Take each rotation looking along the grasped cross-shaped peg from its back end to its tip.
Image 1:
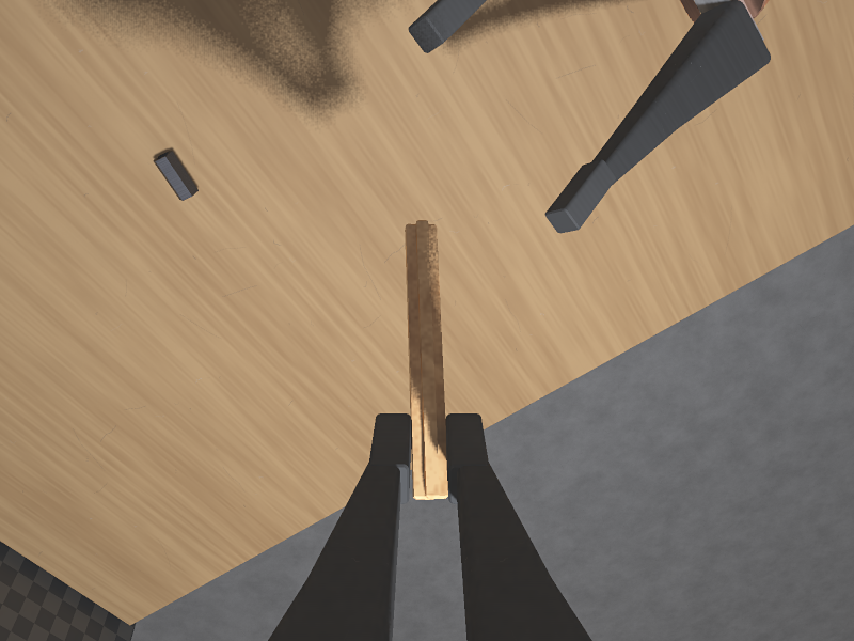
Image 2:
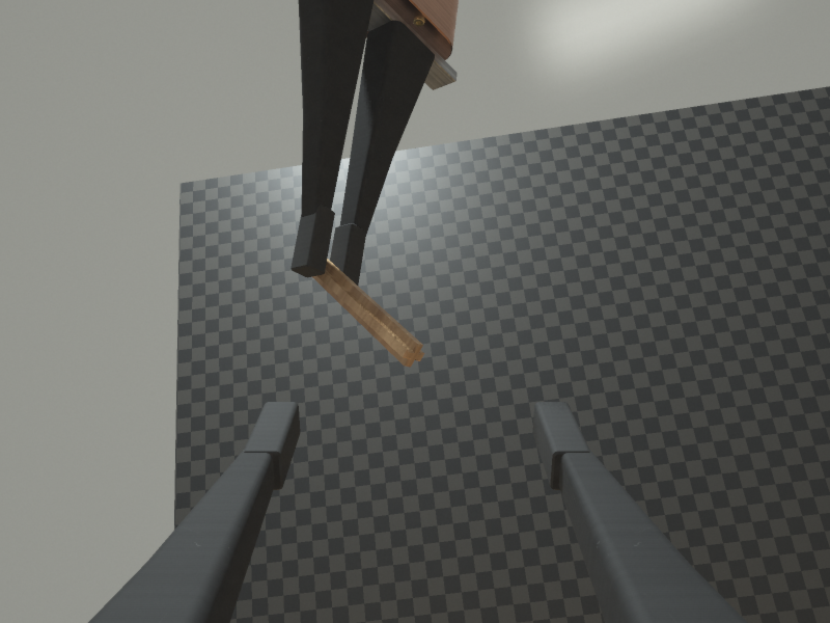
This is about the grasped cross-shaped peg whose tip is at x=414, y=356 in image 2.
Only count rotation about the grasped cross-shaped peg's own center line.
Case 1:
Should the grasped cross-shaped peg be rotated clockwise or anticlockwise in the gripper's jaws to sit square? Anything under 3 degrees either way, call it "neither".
anticlockwise
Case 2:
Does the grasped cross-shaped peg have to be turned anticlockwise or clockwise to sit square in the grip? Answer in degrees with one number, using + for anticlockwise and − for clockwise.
+7
